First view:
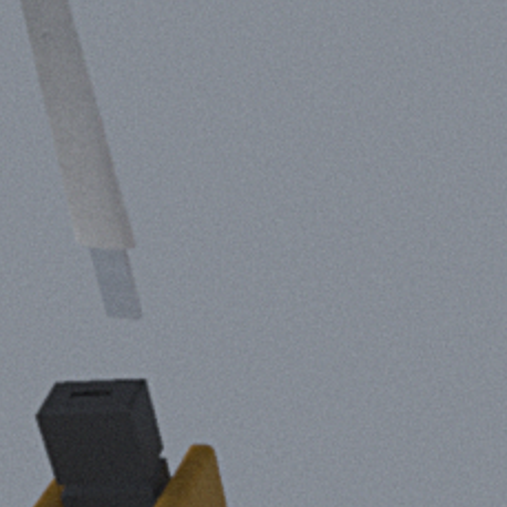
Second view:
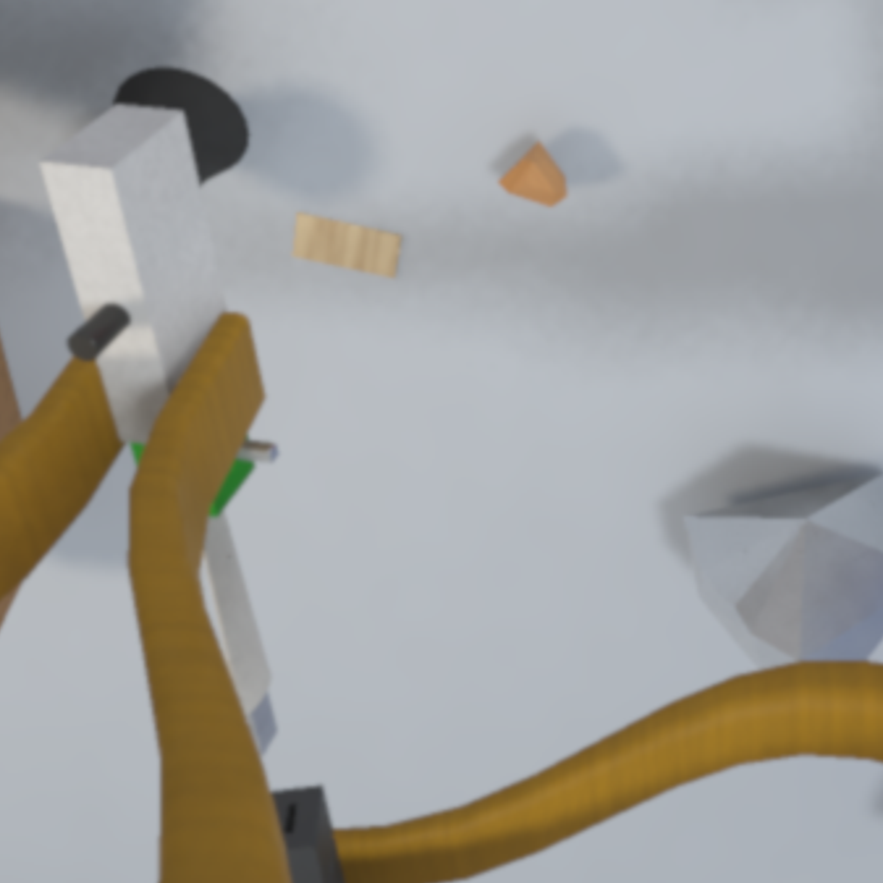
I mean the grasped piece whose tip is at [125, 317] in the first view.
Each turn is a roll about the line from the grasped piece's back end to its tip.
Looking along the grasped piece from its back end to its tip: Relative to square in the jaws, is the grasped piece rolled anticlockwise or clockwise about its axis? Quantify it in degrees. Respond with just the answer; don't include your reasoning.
10° clockwise
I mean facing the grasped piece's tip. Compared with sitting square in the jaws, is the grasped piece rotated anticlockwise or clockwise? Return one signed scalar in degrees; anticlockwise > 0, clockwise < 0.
10
